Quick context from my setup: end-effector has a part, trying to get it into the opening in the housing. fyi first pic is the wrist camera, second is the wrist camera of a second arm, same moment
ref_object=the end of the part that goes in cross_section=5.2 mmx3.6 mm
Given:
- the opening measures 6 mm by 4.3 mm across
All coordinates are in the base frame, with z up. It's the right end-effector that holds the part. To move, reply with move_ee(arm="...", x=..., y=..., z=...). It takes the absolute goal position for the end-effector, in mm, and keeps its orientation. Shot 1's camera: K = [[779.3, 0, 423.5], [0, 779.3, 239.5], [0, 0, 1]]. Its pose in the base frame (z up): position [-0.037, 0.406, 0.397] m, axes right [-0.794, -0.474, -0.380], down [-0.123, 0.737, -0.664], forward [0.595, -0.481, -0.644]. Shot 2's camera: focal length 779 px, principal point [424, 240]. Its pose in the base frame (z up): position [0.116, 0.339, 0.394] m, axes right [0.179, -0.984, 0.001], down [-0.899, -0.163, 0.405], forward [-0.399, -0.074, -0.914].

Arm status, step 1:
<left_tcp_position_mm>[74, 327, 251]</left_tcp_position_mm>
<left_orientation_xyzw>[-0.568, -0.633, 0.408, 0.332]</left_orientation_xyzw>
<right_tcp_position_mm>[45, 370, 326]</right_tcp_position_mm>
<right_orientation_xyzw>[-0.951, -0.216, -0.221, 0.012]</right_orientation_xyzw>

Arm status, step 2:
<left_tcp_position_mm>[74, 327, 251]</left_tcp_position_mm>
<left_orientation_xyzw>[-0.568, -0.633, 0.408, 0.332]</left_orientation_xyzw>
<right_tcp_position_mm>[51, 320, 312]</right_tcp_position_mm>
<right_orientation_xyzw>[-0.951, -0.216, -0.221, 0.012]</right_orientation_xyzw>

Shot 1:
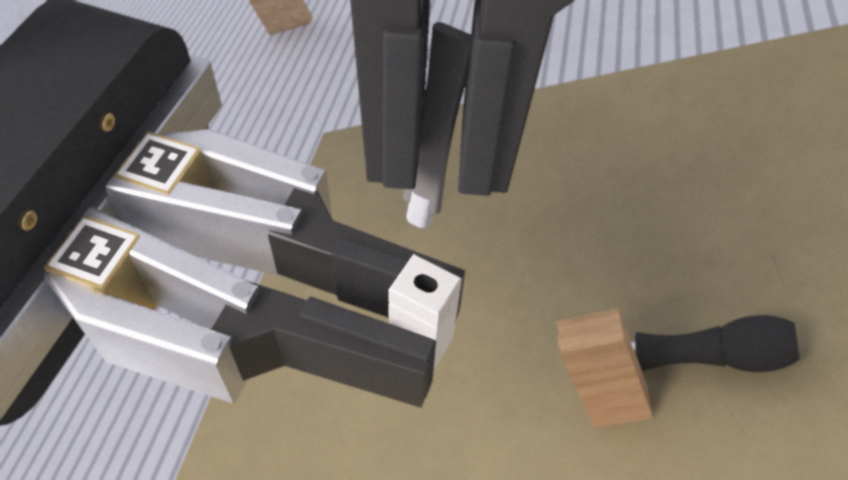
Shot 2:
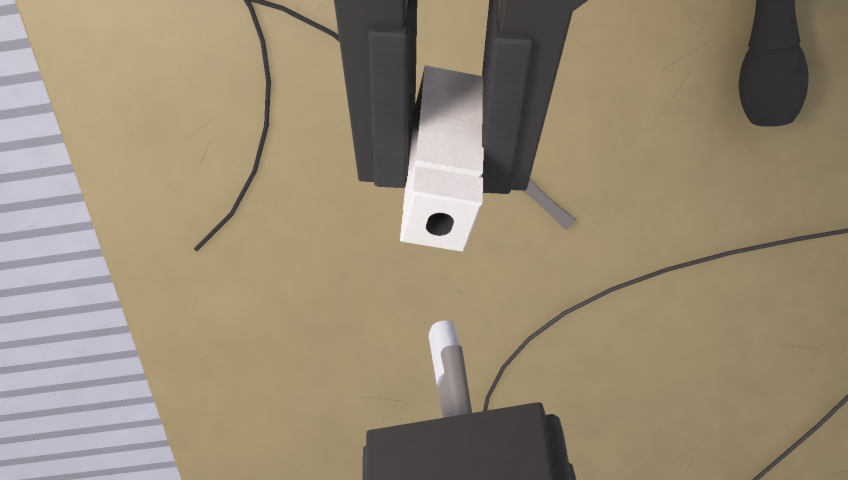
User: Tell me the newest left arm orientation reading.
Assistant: [-0.568, -0.633, 0.408, 0.332]
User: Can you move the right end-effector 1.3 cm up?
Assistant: move_ee(arm="right", x=51, y=320, z=325)
